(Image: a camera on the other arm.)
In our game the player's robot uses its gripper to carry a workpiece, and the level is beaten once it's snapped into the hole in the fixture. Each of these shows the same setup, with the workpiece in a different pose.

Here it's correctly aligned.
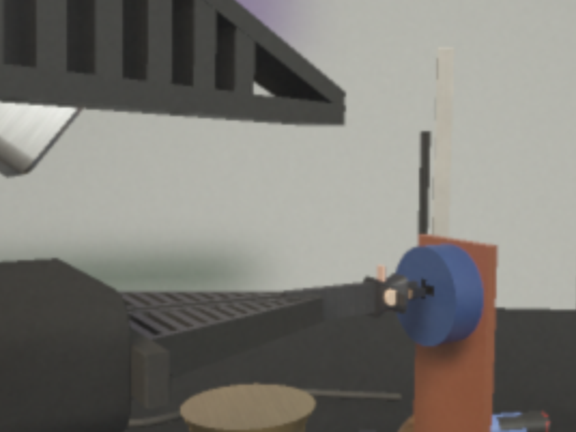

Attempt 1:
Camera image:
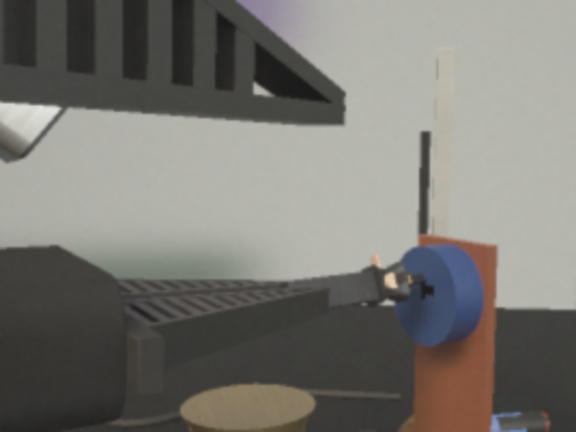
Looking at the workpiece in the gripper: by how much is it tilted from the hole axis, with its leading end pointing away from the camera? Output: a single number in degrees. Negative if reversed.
4
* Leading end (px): (418, 279)
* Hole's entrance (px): (427, 289)
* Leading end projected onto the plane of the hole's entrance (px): (428, 278)

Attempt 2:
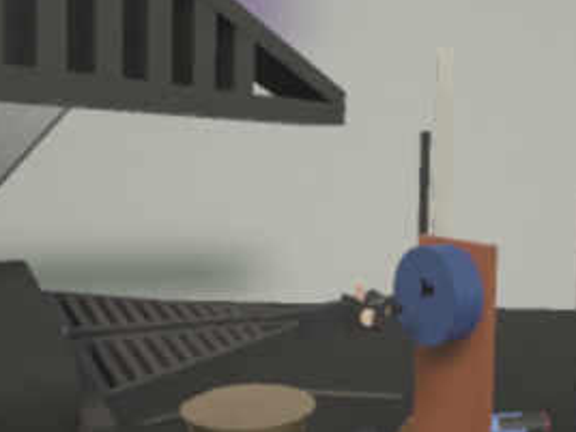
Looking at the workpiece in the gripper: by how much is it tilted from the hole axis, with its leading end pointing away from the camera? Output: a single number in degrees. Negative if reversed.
2
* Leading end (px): (398, 306)
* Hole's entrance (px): (427, 289)
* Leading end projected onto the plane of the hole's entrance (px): (427, 302)

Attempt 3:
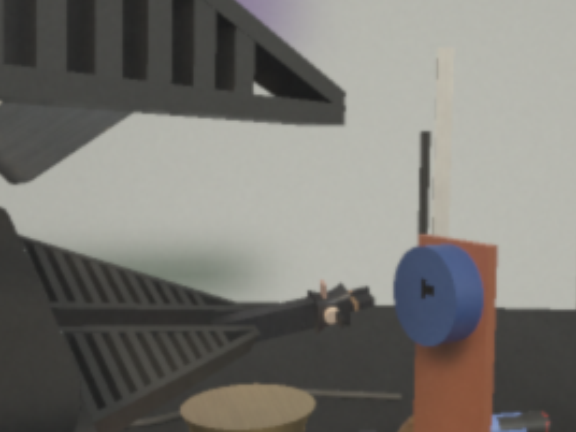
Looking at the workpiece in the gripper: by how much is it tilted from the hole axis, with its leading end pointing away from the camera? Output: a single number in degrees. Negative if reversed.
-13
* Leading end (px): (371, 298)
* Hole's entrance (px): (427, 289)
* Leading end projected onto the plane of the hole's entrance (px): (420, 291)

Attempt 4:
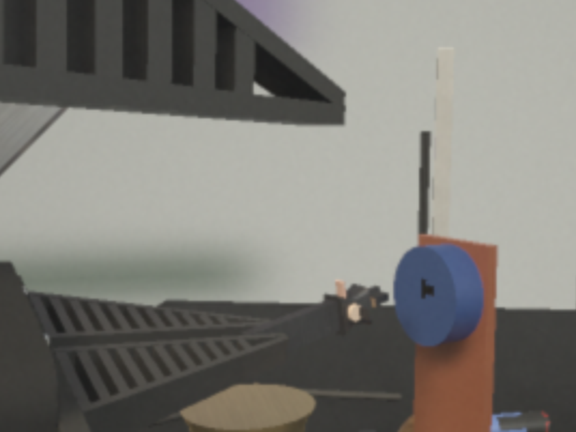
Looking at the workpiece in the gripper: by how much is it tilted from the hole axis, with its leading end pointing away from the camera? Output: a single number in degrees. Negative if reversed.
3
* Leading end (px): (383, 295)
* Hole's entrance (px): (427, 289)
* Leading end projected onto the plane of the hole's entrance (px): (425, 290)

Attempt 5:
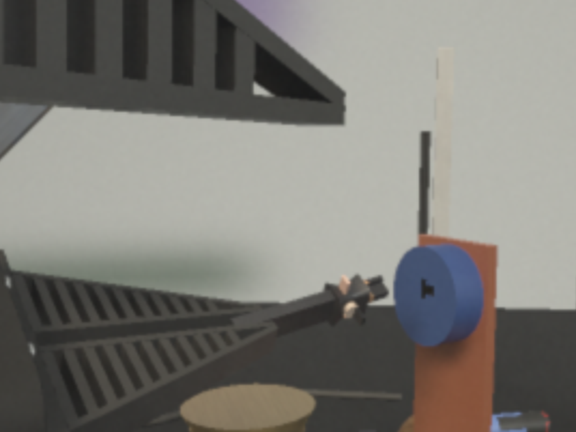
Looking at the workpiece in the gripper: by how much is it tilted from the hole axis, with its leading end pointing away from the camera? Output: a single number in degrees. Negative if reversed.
-3
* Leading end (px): (383, 287)
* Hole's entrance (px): (427, 289)
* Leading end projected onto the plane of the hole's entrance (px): (432, 282)

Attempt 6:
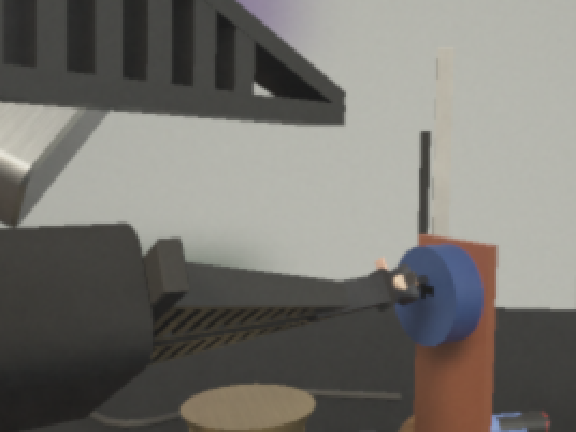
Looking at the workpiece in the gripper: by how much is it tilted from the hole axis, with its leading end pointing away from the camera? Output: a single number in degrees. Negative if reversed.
12
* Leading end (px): (421, 281)
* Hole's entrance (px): (427, 289)
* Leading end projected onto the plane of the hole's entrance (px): (428, 280)

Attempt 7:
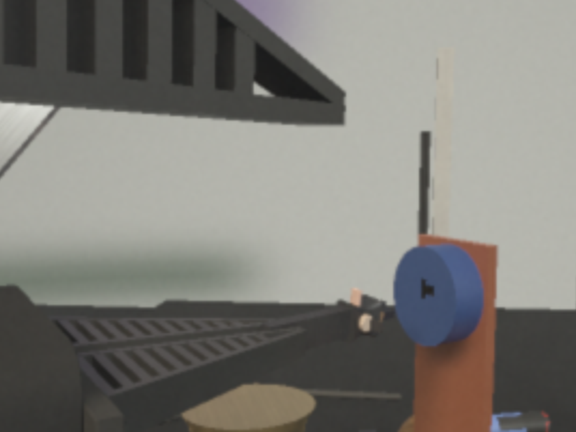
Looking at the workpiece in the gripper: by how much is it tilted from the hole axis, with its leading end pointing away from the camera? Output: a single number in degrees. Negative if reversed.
12
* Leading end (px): (388, 311)
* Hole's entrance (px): (427, 289)
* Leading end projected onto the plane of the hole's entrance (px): (425, 305)
